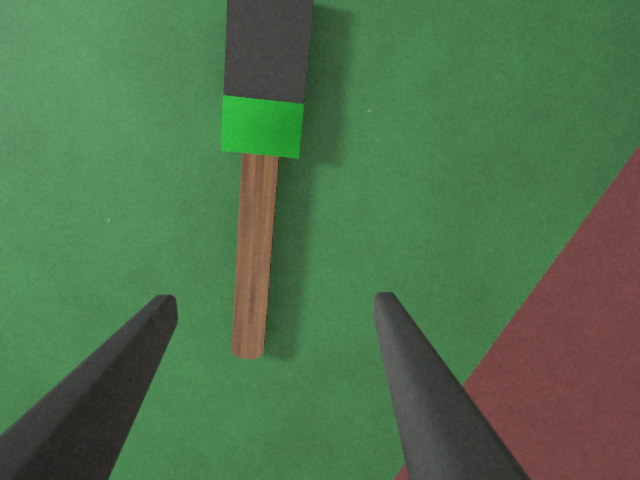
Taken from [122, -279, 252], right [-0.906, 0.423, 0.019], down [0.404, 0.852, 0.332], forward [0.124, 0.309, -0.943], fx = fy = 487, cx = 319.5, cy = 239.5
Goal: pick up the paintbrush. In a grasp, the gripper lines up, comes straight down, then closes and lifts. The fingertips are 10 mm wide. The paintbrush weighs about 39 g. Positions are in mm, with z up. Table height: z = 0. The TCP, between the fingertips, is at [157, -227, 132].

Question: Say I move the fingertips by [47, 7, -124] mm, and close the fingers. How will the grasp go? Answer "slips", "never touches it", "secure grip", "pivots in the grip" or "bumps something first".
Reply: bumps something first

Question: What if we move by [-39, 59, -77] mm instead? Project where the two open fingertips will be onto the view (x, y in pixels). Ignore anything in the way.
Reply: [364, 302] and [483, 300]

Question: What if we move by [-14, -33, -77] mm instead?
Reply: [215, 139] and [350, 138]
